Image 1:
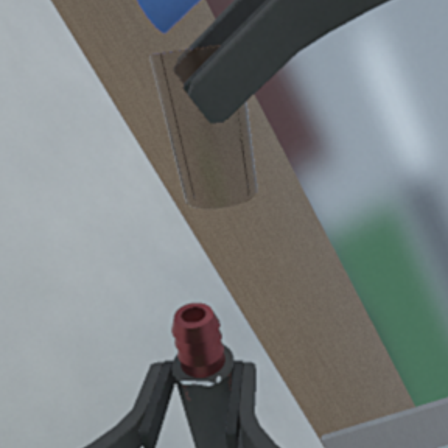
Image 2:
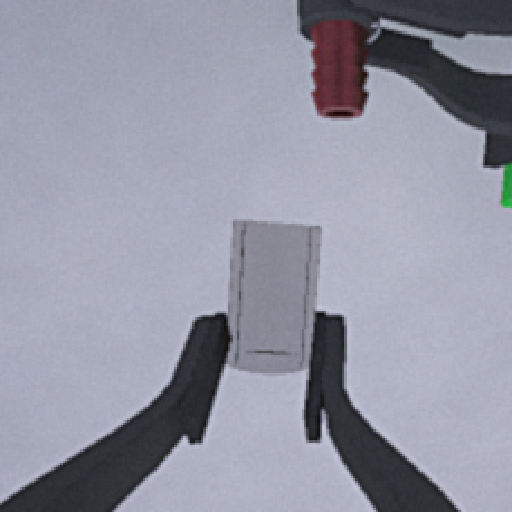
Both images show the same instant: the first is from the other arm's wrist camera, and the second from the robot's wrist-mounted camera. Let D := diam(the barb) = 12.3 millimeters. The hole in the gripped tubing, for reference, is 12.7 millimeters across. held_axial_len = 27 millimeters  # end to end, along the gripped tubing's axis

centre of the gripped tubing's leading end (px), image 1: [221, 195]
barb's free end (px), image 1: [193, 314]
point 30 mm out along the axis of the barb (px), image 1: [168, 193]
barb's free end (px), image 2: [340, 113]
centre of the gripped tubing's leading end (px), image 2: [277, 223]
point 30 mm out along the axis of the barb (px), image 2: [342, 257]
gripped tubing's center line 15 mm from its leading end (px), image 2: [273, 301]
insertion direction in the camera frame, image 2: [-0.01, -1.00, -0.04]
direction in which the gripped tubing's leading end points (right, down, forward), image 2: [0.08, -0.99, -0.10]
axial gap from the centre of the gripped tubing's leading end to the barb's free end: 0.023 m
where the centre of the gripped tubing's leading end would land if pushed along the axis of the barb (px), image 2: [275, 97]
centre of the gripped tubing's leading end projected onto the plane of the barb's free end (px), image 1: [230, 280]

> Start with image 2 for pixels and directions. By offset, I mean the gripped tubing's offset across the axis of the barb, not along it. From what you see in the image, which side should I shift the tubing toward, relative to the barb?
The right

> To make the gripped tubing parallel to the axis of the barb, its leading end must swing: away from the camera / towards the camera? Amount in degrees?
4° away

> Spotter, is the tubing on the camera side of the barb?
Yes

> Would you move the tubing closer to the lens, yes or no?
No

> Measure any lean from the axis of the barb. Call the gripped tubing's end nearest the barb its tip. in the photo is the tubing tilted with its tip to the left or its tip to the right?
right

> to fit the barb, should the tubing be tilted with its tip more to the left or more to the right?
left

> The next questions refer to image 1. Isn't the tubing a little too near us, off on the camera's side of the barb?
No
